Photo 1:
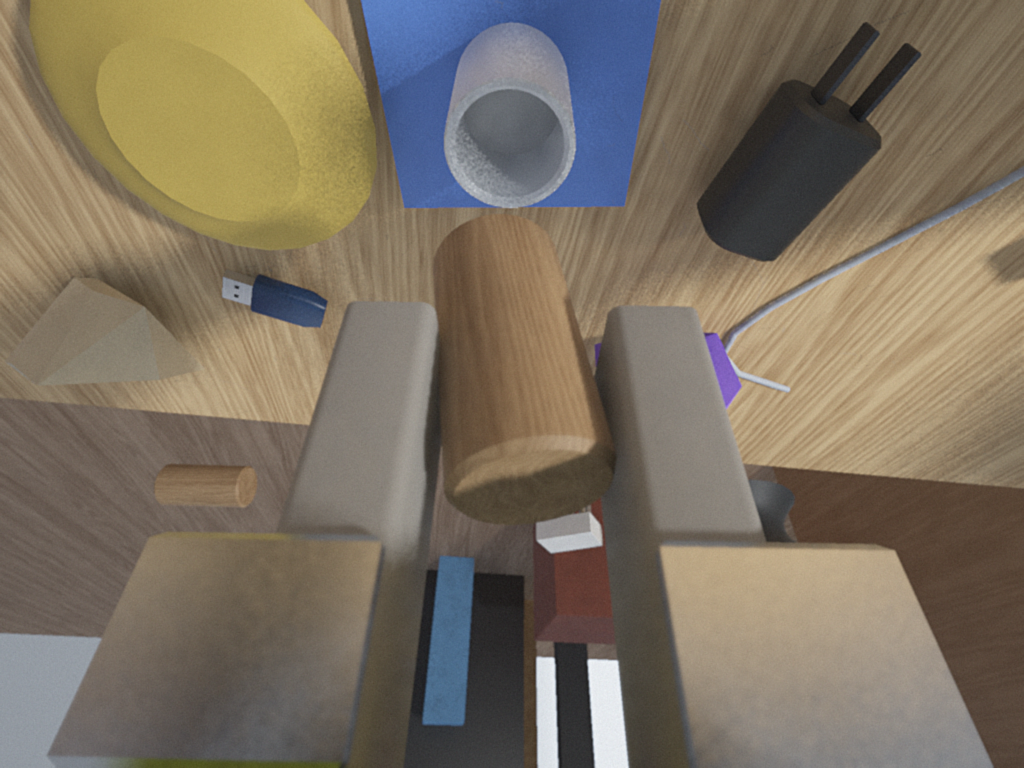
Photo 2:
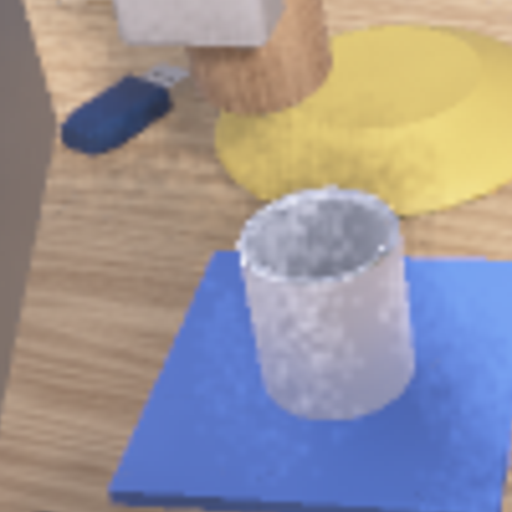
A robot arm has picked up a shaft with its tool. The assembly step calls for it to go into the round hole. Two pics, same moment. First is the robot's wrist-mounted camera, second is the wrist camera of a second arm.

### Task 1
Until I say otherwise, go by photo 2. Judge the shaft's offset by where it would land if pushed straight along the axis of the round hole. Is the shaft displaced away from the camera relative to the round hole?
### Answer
Yes
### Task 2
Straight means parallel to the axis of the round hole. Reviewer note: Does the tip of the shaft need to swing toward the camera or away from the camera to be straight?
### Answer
The tip needs to swing 8° toward the camera.
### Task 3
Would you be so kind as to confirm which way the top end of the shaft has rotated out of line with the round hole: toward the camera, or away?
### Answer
Toward
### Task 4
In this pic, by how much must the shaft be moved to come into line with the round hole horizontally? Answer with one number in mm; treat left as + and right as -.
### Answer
-5 mm
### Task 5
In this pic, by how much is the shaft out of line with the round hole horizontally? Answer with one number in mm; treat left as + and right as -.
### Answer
+5 mm
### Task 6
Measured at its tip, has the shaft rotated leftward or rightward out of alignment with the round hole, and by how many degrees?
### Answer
Rightward, 3°
